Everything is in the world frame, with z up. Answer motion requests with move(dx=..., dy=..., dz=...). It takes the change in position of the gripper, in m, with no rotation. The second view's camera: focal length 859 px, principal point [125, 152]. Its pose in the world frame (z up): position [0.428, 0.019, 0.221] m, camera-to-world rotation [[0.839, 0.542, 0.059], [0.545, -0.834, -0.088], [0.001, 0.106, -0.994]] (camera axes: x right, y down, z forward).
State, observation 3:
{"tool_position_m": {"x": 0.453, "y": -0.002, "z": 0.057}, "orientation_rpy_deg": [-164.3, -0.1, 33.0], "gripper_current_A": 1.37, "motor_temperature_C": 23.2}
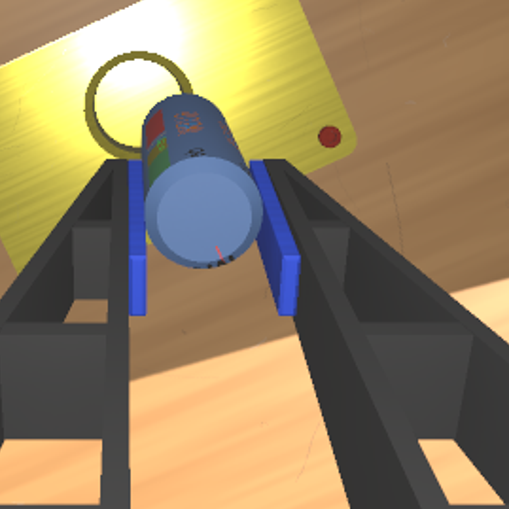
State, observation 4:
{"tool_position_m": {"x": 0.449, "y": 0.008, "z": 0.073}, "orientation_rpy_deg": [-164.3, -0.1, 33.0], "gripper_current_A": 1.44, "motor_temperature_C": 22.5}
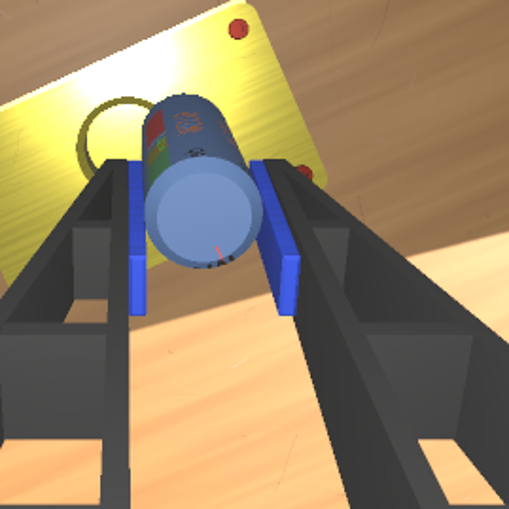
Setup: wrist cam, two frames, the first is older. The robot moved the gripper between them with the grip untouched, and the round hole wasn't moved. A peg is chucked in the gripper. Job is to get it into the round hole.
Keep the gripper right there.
move(dx=0.000, dy=0.000, dz=0.000)

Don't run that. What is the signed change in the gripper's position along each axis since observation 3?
{"x": -0.004, "y": 0.010, "z": 0.016}

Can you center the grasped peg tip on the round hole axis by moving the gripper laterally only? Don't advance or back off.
move(dx=-0.007, dy=-0.011, dz=0.000)
